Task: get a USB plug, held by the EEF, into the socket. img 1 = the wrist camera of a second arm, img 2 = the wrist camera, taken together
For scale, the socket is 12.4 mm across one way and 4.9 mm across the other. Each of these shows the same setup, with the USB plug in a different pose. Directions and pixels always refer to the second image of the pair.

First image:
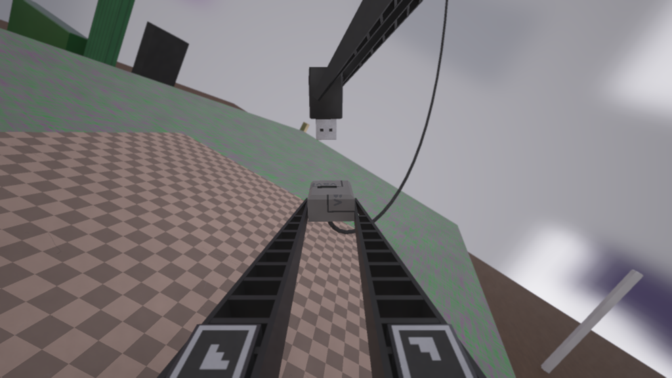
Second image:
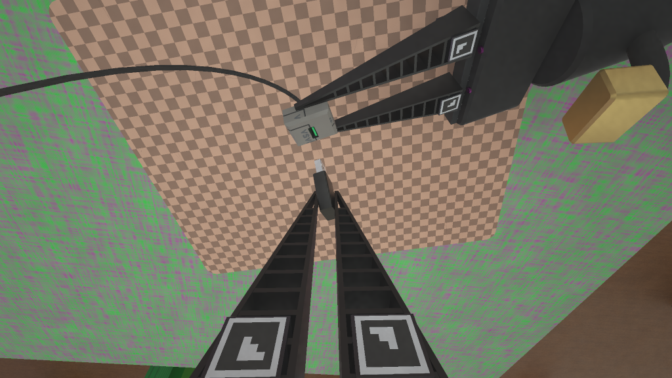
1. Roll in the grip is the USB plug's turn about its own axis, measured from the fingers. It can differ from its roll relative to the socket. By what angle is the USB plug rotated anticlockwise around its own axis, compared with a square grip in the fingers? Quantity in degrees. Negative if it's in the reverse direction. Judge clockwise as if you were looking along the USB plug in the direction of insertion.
15
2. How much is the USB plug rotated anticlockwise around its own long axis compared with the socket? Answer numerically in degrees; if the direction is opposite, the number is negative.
0
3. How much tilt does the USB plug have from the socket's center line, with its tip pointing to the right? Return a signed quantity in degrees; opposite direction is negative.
0

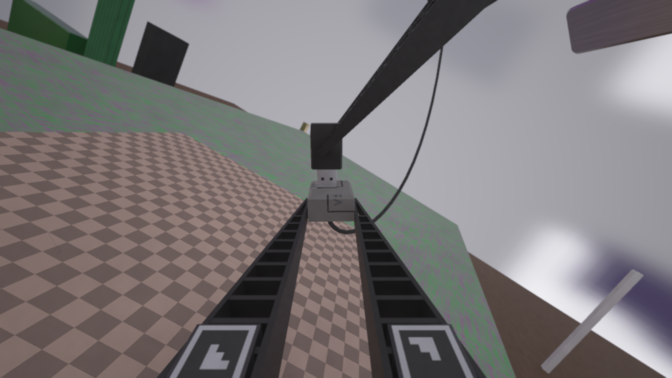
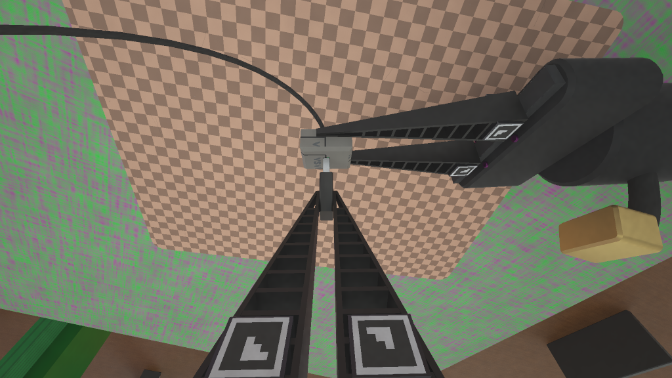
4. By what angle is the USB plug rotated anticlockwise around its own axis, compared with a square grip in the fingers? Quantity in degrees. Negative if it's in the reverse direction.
0
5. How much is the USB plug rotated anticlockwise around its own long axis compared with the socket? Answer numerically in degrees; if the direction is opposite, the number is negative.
0
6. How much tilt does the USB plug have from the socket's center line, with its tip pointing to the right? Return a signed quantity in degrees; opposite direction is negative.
0

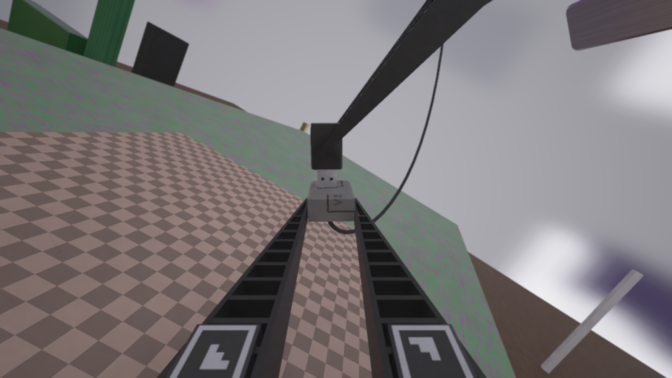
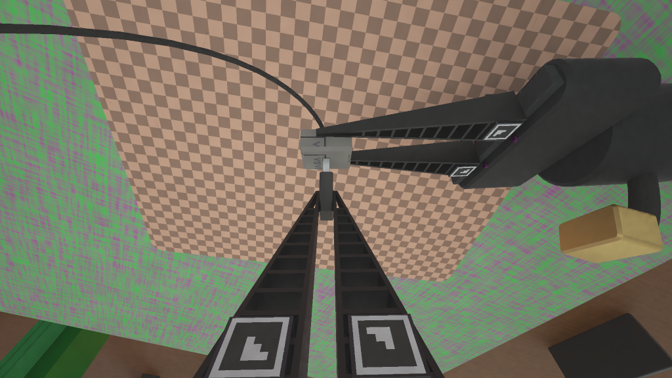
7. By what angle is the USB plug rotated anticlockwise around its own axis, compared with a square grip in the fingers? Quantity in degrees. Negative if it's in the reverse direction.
0
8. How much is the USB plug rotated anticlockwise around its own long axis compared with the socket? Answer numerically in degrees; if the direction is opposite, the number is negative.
0
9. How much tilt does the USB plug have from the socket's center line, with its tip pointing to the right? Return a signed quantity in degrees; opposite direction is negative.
0

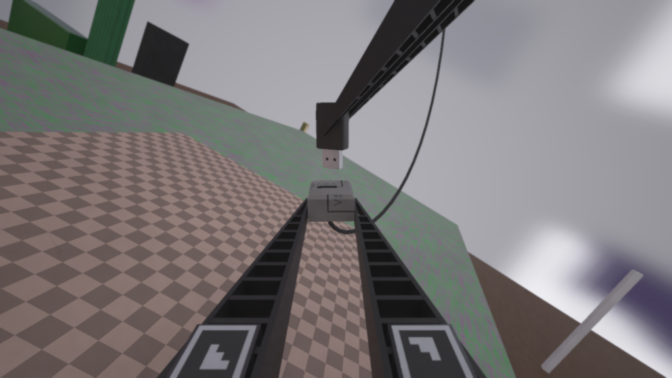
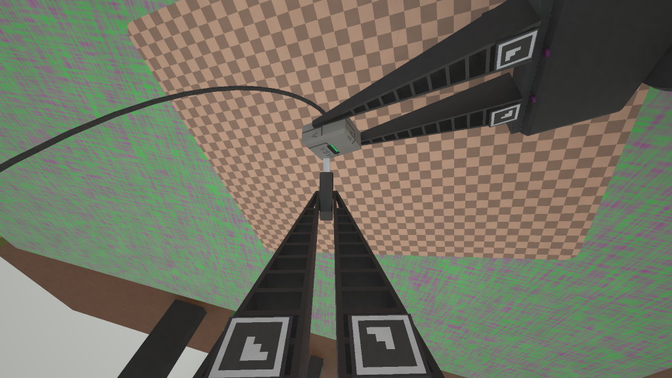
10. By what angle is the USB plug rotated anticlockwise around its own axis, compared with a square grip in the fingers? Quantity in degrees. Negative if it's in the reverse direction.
0
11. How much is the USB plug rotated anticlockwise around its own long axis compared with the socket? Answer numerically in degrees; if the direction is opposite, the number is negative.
-28
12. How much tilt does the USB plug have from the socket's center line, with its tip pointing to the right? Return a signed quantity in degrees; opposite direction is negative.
0

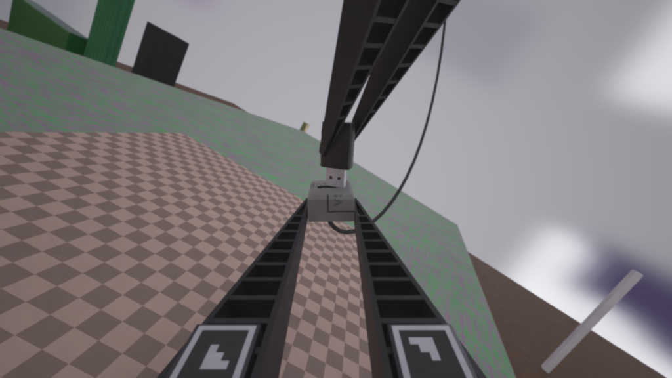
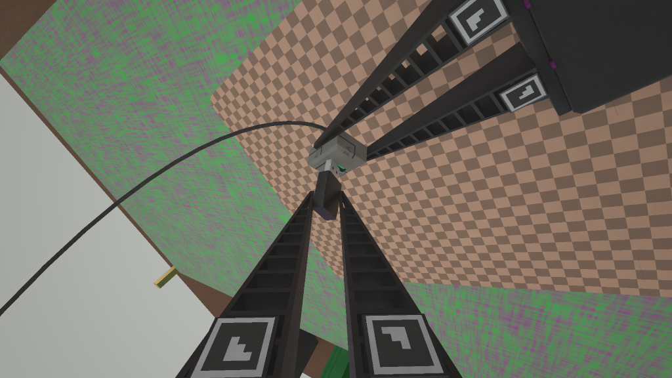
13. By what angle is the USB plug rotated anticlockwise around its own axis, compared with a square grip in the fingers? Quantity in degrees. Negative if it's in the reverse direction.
29
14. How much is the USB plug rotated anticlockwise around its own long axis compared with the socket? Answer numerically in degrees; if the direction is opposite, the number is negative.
-21
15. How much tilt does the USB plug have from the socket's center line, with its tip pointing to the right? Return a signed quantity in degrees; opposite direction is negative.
2

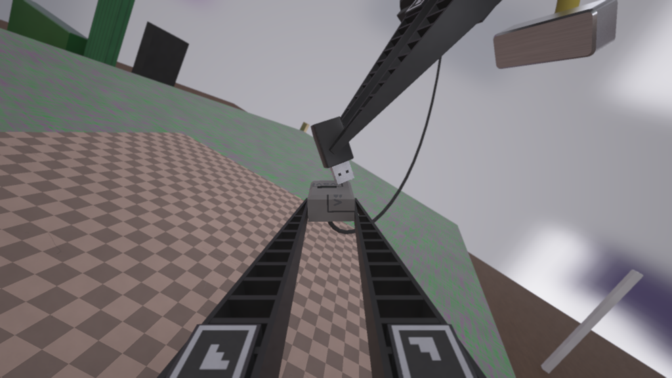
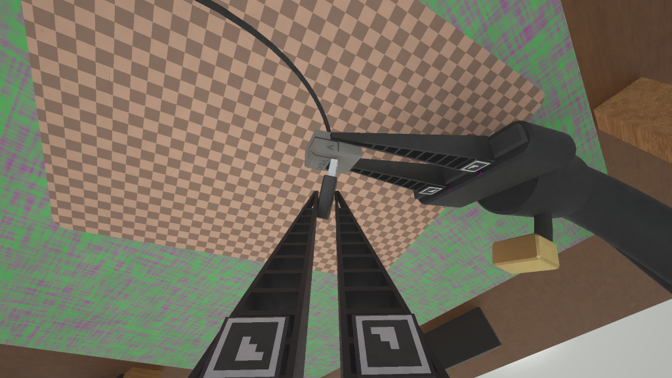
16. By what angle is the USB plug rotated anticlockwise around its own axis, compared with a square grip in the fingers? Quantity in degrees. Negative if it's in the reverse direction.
2
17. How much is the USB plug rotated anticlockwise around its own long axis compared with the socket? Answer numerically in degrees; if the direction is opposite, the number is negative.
20
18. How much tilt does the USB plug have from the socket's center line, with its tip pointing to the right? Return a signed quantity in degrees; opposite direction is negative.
12
